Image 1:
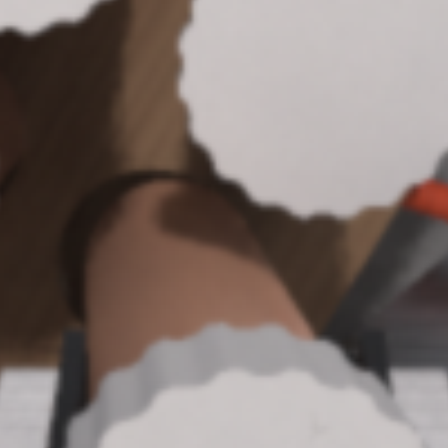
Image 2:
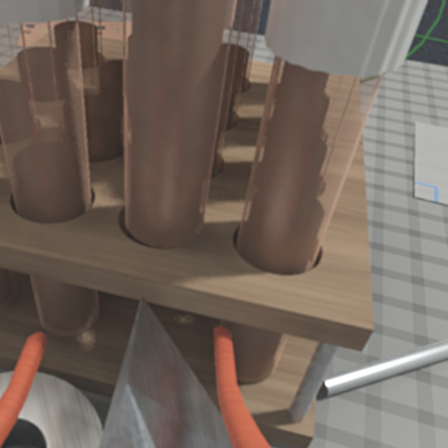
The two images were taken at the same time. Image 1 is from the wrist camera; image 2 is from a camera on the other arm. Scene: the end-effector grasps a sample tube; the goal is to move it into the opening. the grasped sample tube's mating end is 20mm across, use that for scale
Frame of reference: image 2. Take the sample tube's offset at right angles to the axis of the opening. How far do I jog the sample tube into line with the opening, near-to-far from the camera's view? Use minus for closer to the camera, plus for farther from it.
+2.1 mm
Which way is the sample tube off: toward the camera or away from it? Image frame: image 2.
Toward the camera, 2.1 mm.
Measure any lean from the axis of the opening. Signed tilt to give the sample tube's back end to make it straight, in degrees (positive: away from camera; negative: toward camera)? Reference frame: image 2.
+3°
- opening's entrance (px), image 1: [152, 263]
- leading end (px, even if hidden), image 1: [171, 263]
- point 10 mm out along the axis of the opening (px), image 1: [151, 277]
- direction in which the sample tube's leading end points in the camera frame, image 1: [-0.08, -0.17, 0.98]
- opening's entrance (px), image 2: [161, 219]
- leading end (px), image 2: [164, 223]
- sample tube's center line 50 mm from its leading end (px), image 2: [178, 16]
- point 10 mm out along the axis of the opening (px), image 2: [163, 187]
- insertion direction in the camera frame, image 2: [-0.06, 0.71, 0.70]
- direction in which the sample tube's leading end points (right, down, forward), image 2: [-0.06, 0.68, 0.73]
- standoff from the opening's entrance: 0.6 mm
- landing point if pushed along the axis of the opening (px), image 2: [164, 225]
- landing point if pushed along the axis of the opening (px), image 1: [171, 262]
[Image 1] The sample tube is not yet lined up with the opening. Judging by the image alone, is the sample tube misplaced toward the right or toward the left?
Toward the right
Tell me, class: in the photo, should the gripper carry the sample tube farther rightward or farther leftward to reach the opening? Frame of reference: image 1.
It should carry it farther leftward.
